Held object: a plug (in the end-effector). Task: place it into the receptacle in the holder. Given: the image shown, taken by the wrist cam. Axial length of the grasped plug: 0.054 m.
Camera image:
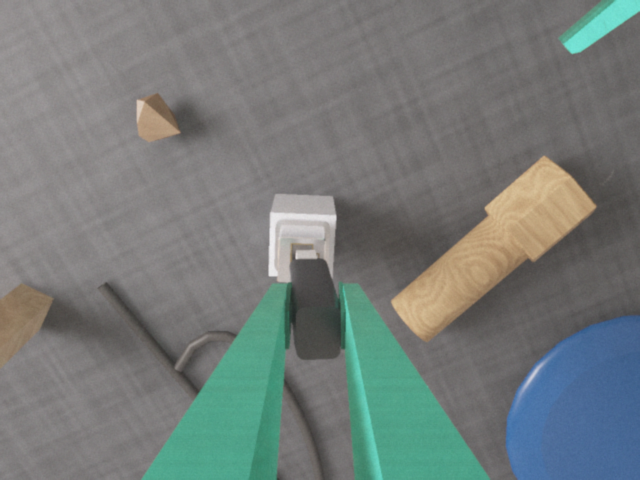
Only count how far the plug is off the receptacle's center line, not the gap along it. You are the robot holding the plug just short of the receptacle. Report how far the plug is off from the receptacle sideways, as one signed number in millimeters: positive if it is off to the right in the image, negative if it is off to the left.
+1.5 mm

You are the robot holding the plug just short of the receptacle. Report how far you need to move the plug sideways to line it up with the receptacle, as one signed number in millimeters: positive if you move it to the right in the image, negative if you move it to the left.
-1.5 mm

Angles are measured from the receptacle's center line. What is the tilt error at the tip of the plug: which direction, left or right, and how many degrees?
Left, 4°

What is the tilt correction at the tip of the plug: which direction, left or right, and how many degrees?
Right, 4°

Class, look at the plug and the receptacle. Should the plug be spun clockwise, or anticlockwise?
clockwise
